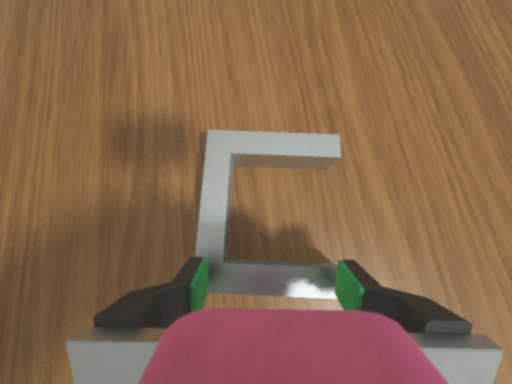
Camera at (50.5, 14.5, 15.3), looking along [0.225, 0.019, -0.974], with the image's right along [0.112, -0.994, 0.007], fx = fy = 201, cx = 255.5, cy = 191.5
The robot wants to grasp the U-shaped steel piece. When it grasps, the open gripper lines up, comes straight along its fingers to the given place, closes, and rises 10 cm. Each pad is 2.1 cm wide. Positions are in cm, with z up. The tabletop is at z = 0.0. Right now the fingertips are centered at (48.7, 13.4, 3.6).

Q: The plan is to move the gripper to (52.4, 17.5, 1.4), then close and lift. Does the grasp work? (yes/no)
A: yes

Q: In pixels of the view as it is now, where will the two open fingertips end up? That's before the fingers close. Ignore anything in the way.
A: (166, 204) and (266, 207)

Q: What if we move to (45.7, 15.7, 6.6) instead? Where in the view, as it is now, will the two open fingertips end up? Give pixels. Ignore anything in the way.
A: (112, 366) and (302, 370)

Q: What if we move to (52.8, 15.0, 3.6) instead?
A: (192, 197) and (309, 199)

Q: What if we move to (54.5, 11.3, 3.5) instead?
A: (257, 177) and (371, 180)

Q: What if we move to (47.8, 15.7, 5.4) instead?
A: (144, 295) and (298, 298)

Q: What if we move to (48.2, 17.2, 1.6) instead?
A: (155, 268) and (263, 270)

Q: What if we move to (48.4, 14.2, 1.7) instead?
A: (200, 271) and (310, 273)
